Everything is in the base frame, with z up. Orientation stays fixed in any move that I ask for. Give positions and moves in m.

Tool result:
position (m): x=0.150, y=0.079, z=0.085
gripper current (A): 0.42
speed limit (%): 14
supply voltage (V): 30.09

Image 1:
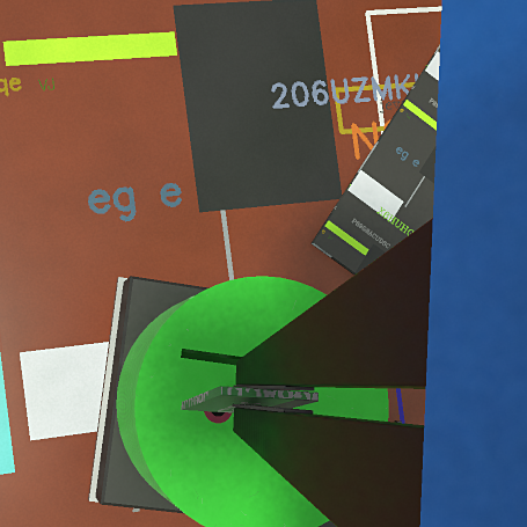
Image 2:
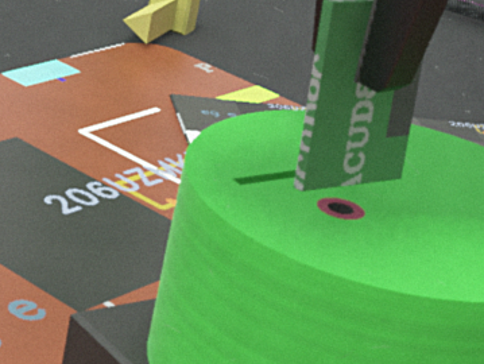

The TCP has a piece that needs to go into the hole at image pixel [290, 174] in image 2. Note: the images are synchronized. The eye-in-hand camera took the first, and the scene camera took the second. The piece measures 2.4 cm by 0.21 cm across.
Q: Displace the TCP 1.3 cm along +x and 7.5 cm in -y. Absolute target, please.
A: x=0.163, y=0.004, z=0.085

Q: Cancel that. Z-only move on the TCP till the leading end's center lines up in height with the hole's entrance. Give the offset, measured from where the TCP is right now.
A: x=0.000, y=0.000, z=-0.005
